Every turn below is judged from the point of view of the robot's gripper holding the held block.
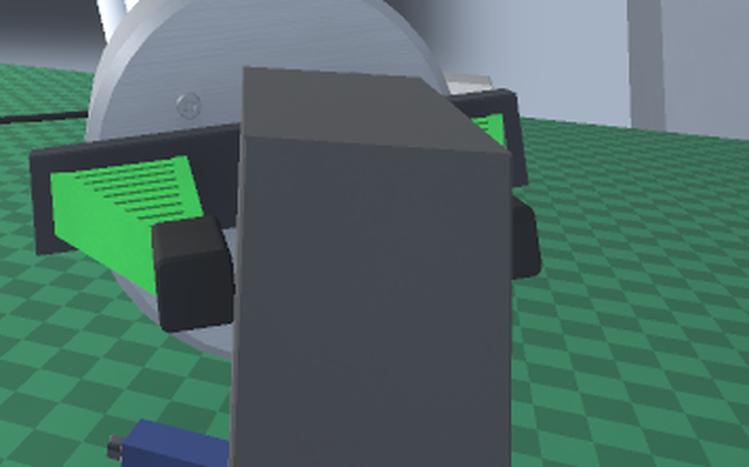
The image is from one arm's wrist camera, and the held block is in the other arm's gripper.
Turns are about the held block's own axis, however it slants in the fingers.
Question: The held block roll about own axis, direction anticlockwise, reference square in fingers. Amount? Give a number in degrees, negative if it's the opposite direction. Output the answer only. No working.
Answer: 9
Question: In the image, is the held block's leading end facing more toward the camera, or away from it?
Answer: Toward
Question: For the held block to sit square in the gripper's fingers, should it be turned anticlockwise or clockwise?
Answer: Clockwise
